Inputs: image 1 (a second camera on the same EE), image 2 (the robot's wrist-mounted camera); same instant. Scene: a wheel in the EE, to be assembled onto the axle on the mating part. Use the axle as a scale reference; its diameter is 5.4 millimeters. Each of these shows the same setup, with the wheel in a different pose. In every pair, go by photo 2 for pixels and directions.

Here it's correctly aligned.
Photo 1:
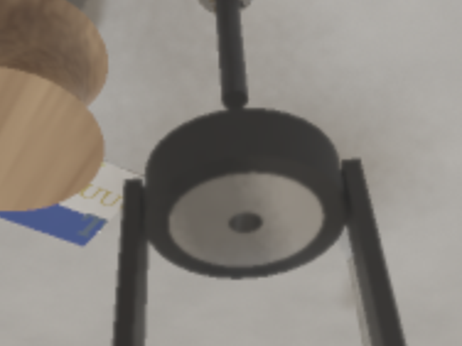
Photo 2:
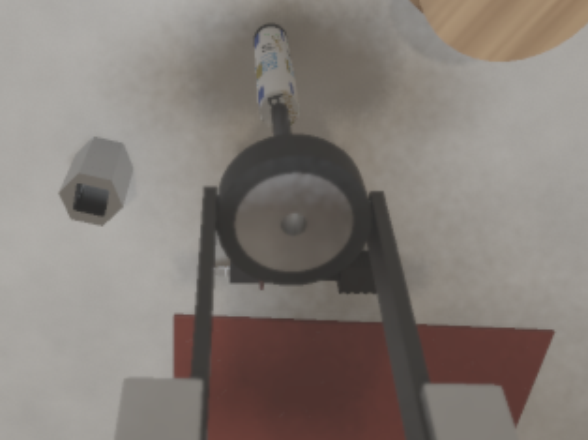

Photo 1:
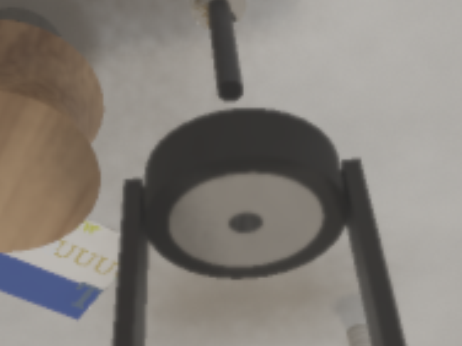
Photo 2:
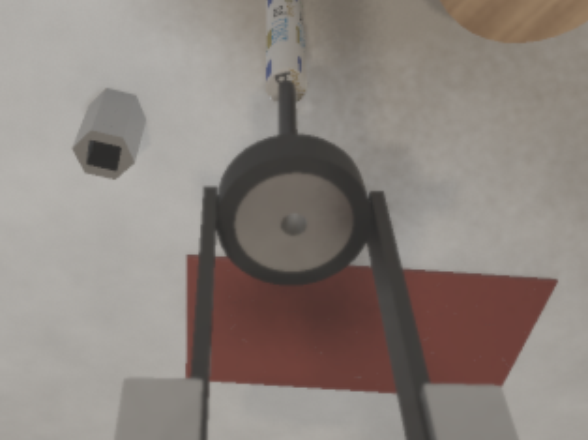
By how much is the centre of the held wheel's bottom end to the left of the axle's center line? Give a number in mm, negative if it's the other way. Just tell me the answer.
-0.3
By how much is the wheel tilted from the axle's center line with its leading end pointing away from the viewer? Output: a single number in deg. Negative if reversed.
9
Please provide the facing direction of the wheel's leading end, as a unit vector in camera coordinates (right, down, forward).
[0.00, -0.53, 0.85]

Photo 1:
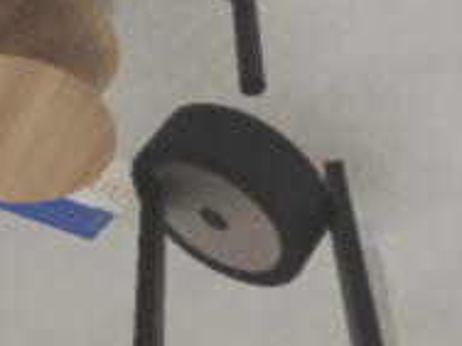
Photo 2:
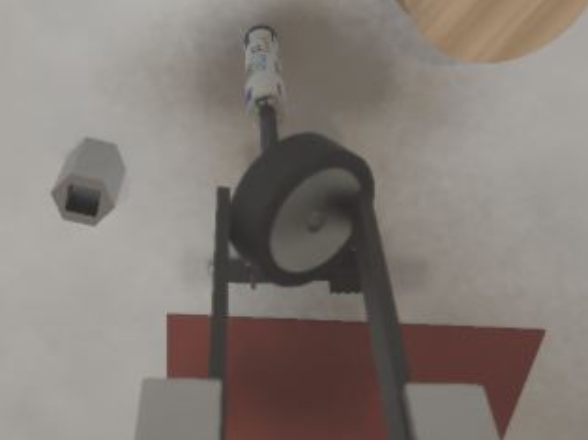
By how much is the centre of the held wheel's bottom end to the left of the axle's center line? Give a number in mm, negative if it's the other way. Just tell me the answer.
-2.9
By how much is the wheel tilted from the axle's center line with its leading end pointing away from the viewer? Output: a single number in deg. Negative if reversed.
-6
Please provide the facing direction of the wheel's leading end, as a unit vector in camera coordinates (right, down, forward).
[-0.56, -0.45, 0.70]
